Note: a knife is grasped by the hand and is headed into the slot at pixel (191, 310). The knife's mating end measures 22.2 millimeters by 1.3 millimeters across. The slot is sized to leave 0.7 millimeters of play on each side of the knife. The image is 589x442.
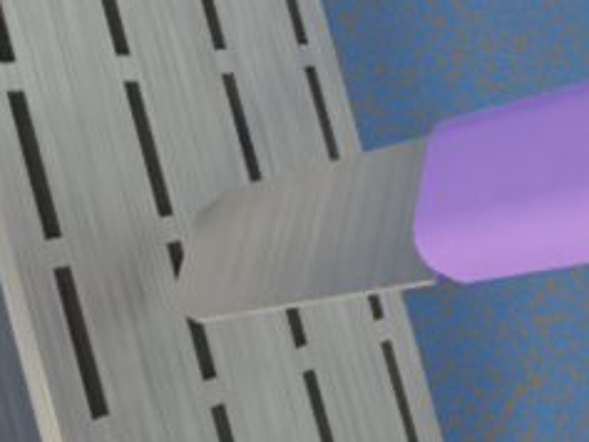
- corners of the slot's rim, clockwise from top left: (166, 243), (180, 240), (217, 376), (203, 381)
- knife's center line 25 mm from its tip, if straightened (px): (276, 229)
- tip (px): (184, 260)
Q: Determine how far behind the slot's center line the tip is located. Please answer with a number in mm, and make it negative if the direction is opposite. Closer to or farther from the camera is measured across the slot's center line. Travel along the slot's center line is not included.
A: -2
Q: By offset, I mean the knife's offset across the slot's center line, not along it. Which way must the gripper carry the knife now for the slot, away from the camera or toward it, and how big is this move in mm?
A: Away from the camera, 2 mm.
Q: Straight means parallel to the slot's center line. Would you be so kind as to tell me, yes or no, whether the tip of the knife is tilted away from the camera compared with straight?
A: No
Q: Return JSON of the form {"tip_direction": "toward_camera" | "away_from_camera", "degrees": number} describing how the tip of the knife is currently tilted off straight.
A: {"tip_direction": "toward_camera", "degrees": 3}
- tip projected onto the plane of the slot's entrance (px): (168, 266)
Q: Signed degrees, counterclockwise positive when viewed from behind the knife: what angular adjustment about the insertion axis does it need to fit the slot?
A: +32
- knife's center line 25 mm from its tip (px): (287, 238)
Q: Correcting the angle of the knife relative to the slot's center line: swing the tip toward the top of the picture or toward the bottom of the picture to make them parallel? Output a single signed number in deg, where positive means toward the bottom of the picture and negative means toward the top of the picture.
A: 4
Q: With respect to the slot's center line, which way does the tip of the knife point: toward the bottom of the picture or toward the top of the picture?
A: up
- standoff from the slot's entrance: 5 mm
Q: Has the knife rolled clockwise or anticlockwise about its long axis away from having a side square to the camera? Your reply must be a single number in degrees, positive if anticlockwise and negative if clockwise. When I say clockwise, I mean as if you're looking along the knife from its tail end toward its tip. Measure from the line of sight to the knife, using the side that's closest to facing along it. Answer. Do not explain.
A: -31
